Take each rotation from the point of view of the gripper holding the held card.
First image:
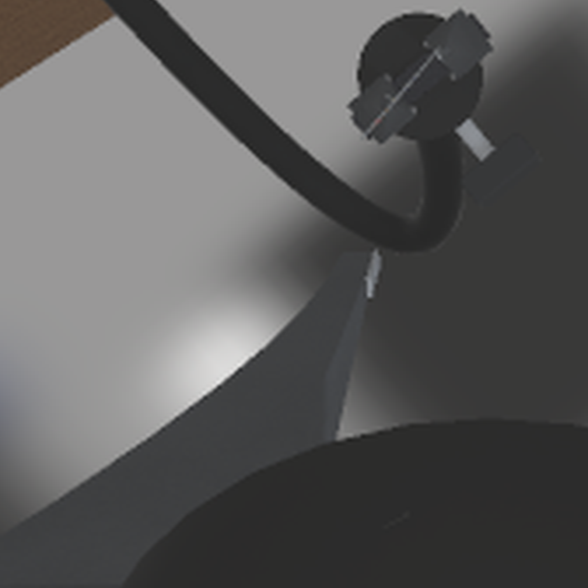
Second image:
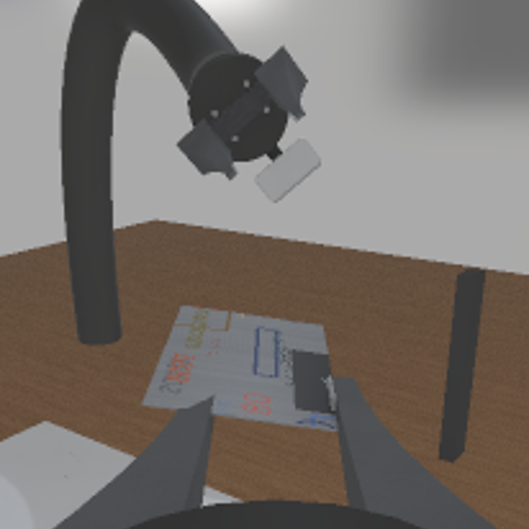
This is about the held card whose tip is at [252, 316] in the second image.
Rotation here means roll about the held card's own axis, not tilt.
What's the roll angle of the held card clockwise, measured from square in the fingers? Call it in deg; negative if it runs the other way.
8.7
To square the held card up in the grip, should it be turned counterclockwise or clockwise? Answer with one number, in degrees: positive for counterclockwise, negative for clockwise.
8.7
